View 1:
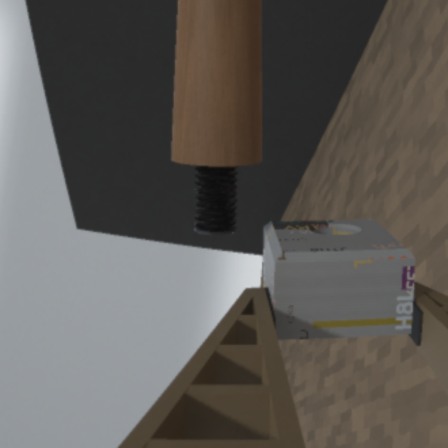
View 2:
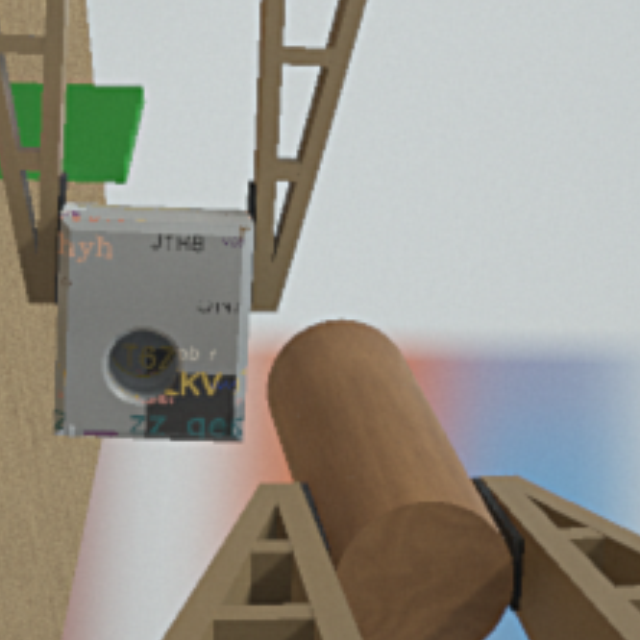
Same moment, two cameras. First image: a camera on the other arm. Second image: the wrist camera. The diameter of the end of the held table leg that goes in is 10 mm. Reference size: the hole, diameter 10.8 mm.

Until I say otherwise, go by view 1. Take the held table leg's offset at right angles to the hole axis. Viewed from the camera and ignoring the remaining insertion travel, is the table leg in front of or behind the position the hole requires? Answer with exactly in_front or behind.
in_front
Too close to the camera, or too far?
Too close.
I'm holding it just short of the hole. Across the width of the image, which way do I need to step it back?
To the right.
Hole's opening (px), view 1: [335, 229]
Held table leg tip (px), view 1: [215, 231]
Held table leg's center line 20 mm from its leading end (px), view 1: [216, 144]
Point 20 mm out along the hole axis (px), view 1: [336, 143]
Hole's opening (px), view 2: [142, 366]
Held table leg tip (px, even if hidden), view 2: [327, 363]
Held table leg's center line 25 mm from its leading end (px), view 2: [345, 405]
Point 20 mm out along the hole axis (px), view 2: [142, 399]
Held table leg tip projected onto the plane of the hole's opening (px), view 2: [327, 362]
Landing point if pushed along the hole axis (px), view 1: [215, 232]
